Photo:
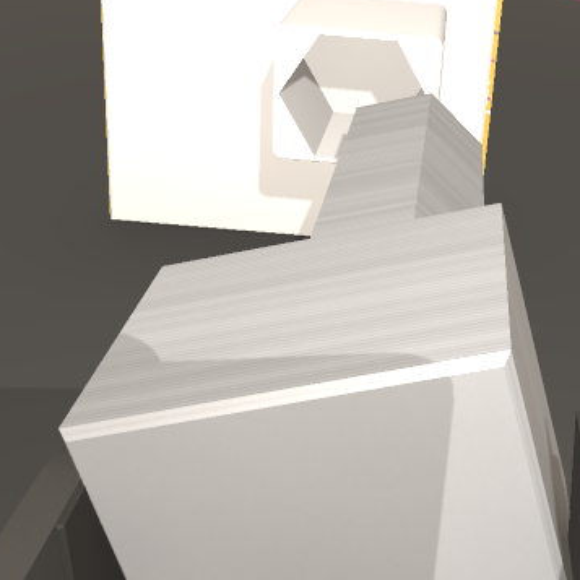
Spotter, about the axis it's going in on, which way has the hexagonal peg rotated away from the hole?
Counterclockwise
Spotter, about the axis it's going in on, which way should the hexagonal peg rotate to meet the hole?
Clockwise
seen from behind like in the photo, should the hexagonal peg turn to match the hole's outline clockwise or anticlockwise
clockwise
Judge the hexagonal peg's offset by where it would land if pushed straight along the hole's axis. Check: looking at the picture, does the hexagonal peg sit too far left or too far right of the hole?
Too far right
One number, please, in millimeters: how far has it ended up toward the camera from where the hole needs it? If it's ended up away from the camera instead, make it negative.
-11 mm
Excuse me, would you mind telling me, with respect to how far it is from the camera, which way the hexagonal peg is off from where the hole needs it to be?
Too far from the camera
